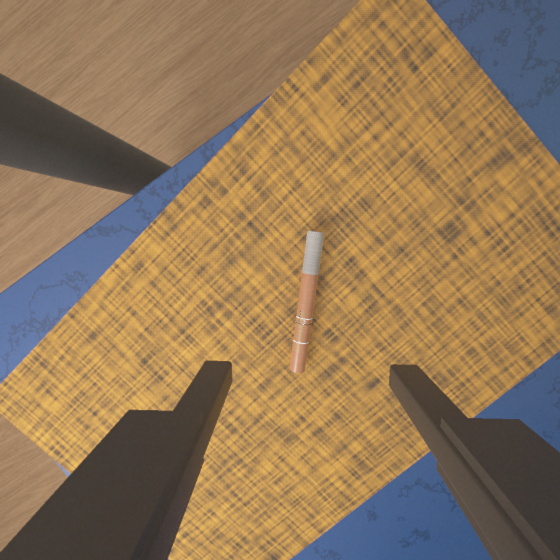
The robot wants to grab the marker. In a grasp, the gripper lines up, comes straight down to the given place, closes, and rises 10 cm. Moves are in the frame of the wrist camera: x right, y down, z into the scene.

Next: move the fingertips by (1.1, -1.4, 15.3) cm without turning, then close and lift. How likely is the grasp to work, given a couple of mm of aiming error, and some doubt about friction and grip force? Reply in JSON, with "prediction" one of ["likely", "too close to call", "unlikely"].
{"prediction": "unlikely"}
